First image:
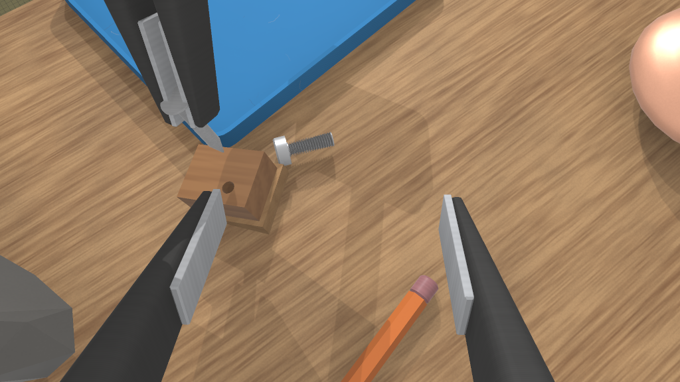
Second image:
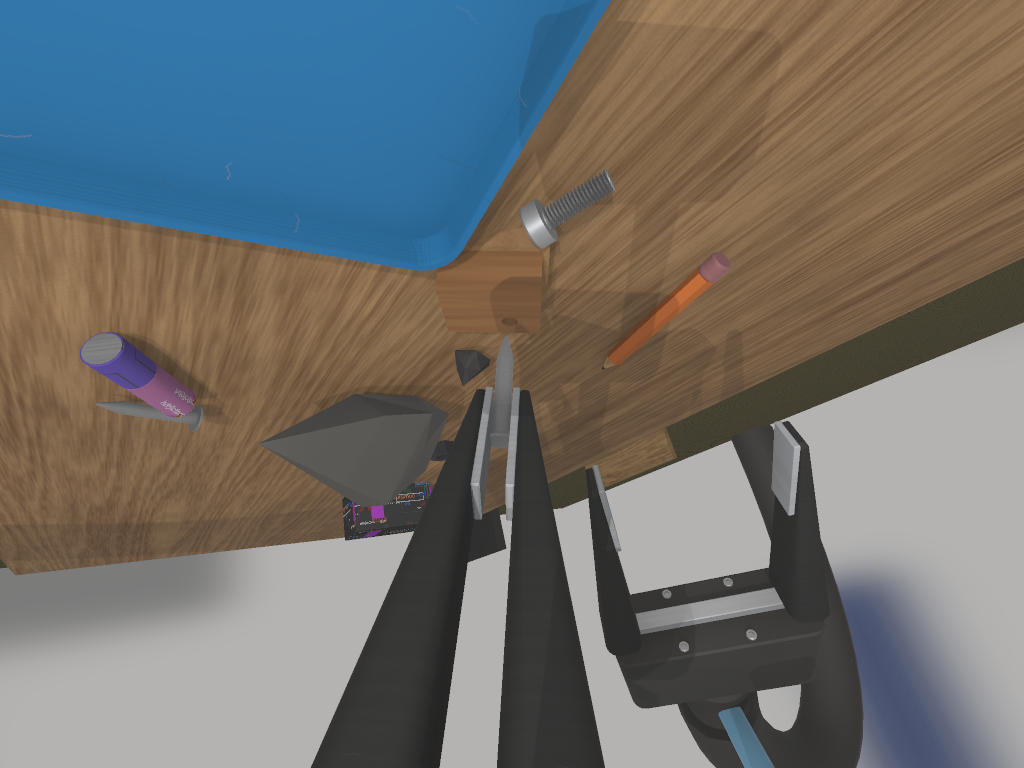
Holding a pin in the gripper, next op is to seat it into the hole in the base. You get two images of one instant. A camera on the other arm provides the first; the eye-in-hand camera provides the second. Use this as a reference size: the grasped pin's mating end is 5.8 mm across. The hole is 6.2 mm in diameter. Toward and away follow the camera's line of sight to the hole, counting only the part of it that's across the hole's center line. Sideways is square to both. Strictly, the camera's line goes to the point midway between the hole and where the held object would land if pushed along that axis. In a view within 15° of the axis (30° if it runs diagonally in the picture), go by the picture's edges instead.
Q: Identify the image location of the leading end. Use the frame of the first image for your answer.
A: (223, 151)
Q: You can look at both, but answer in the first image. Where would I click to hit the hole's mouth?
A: (228, 187)
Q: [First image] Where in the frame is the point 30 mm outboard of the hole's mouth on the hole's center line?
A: (194, 156)
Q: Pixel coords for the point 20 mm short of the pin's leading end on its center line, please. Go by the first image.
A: (200, 127)
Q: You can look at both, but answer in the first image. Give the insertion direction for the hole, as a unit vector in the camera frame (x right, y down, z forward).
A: [0.25, 0.42, 0.87]
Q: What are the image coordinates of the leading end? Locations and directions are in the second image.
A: (506, 336)
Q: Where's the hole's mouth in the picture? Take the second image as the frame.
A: (509, 321)
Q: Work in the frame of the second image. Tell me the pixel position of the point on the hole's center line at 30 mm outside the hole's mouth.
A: (505, 392)
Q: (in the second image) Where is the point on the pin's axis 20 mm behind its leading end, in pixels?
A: (503, 387)
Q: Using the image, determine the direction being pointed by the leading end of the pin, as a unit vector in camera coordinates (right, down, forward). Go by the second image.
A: [0.05, -0.91, 0.41]
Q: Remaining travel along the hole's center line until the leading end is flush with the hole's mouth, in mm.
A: 13 mm
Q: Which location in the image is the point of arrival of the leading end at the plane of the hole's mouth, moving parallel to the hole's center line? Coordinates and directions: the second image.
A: (508, 304)
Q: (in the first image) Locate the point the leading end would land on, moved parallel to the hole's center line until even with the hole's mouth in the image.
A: (236, 165)
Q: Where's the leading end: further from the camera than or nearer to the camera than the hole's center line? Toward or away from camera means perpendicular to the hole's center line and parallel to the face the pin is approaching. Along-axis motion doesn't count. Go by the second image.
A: nearer
